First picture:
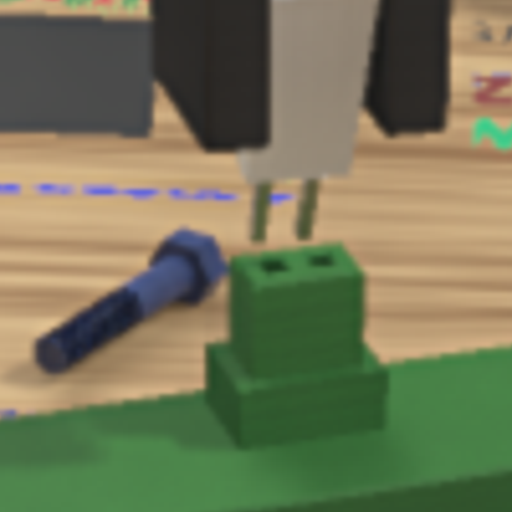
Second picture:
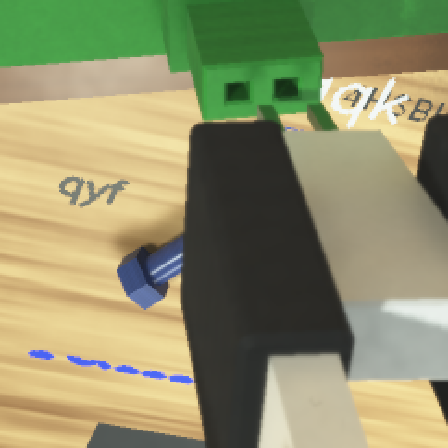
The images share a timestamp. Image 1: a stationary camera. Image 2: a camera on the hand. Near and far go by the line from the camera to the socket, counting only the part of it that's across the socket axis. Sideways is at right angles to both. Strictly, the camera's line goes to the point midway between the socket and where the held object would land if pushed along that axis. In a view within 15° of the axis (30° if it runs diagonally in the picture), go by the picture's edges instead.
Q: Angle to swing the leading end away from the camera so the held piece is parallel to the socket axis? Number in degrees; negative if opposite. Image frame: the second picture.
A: -15
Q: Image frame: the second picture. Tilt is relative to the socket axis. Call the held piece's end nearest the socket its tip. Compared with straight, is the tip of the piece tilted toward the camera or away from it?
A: The tip is tilted 15° away from the camera.
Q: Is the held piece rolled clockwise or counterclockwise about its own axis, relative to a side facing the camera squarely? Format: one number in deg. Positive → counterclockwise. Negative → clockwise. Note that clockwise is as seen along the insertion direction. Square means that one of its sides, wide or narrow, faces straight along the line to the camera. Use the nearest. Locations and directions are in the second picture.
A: -28
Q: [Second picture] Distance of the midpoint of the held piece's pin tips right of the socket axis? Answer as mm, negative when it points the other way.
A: +2
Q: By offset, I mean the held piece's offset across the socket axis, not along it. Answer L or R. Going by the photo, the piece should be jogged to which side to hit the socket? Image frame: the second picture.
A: L
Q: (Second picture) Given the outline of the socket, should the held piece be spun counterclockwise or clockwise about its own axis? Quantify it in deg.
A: counterclockwise, 3 deg
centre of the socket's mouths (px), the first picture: (297, 262)
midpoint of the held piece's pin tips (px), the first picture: (279, 236)
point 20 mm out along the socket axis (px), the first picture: (299, 91)
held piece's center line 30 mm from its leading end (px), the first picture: (311, 16)
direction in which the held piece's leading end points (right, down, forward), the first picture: [-0.24, 0.67, 0.70]
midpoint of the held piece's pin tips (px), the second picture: (289, 111)
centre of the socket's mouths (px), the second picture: (263, 91)
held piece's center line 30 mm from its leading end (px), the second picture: (388, 290)
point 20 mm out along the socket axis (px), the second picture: (314, 240)
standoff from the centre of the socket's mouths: 3 mm
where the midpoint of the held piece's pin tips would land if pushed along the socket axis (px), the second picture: (282, 90)
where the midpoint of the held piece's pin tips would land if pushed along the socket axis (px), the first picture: (279, 264)
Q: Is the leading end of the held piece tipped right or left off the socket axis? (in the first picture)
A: left
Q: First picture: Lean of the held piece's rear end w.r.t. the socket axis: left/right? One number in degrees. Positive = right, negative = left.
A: +6
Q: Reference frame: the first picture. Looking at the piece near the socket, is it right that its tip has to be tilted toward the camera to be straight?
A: Yes
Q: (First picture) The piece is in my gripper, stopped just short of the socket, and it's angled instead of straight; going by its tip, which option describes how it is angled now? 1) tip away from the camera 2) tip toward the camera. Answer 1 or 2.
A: 1
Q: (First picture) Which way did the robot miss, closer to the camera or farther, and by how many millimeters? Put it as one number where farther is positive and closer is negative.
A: -1 mm
